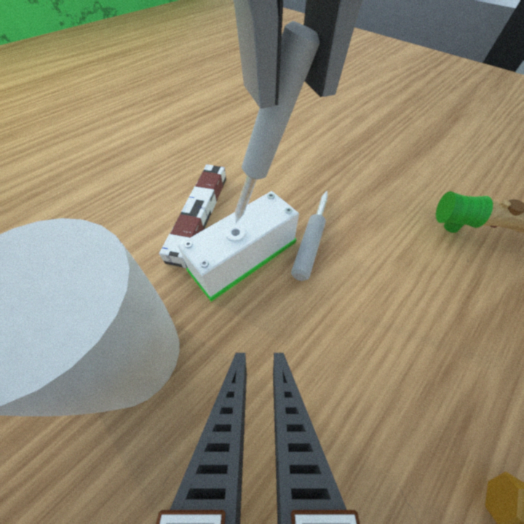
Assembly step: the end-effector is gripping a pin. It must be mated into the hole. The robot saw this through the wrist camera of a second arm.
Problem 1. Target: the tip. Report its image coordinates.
x=236, y=222
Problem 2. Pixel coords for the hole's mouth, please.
x=235, y=232
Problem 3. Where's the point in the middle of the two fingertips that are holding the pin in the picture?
x=288, y=89
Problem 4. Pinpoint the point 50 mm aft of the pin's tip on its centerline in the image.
x=262, y=148
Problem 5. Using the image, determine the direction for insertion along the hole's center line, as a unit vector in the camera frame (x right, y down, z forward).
[0.00, 0.54, 0.84]
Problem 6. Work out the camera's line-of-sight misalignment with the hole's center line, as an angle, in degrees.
40°
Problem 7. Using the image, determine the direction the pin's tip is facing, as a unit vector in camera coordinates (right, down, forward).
[-0.33, 0.61, 0.72]
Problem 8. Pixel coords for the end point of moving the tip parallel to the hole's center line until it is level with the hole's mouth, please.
x=237, y=233
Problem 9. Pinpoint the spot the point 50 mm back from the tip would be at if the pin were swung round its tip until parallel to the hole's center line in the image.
x=227, y=150
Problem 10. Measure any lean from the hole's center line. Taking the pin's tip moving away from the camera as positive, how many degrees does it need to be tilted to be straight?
4°
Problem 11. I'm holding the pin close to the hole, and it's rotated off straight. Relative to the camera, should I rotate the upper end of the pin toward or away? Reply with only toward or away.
toward
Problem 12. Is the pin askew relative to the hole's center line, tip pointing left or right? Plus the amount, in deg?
left, 20°
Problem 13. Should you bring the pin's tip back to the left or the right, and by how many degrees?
The right, 20°
